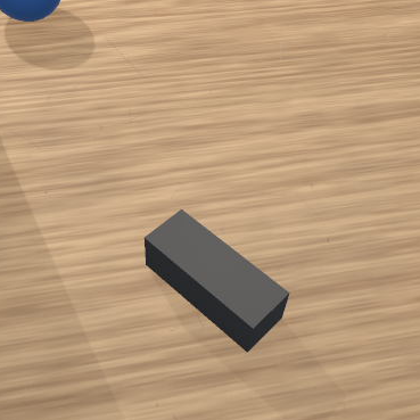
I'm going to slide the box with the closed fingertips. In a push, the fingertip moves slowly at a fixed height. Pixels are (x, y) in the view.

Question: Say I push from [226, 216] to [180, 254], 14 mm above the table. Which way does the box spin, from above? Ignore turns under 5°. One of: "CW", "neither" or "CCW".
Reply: CCW
